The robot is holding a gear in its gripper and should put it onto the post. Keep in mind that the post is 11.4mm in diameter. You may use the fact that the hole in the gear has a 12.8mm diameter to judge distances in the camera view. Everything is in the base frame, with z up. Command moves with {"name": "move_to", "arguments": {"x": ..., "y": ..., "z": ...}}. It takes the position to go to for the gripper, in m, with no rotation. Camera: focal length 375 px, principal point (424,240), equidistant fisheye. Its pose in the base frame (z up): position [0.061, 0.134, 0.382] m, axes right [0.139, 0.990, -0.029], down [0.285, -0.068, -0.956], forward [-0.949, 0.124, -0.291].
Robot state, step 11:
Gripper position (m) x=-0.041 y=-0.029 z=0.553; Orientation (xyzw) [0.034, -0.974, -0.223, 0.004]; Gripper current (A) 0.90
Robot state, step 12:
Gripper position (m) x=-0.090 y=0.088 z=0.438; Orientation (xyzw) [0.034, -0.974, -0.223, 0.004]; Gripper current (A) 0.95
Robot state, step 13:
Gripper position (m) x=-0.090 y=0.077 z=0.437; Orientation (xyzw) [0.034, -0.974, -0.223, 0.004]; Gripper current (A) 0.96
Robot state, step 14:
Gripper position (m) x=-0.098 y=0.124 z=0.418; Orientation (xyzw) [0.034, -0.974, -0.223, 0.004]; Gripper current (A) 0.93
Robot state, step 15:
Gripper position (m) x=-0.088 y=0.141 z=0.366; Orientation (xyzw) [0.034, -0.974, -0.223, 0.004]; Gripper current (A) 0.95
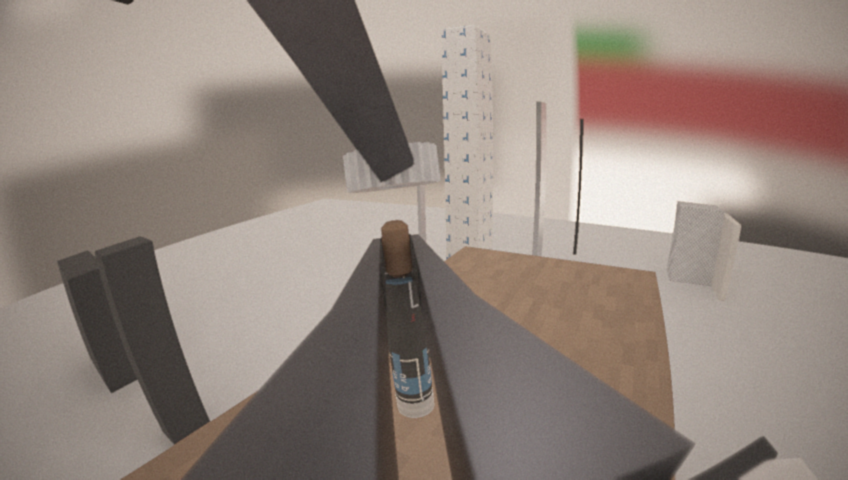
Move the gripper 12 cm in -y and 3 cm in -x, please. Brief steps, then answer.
Now at x=-0.088 y=0.141 z=0.366
Move by x=-0.030 y=-0.120 z=0.000
x: -0.088 - 0.030 = -0.118
y: 0.141 - 0.120 = 0.021
z: 0.366 + 0.000 = 0.366
Answer: {"name": "move_to", "arguments": {"x": -0.118, "y": 0.021, "z": 0.366}}
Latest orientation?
[0.034, -0.974, -0.223, 0.004]
